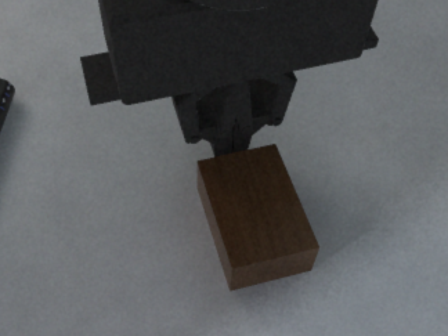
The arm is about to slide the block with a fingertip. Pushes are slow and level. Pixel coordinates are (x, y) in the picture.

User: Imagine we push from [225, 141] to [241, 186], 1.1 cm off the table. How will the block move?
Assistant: It slides along with almost no turn.
